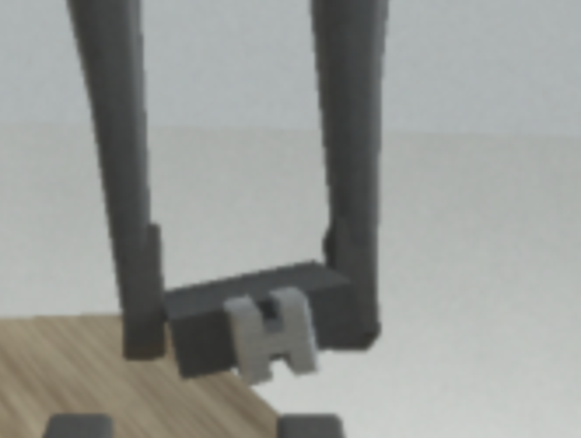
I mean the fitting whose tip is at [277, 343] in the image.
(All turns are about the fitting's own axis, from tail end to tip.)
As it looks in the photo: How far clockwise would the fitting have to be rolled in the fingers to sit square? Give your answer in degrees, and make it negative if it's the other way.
9.6

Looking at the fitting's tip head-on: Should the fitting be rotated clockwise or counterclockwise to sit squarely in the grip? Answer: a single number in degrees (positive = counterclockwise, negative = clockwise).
-9.6

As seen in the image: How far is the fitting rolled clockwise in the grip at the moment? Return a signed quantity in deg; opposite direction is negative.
-9.6
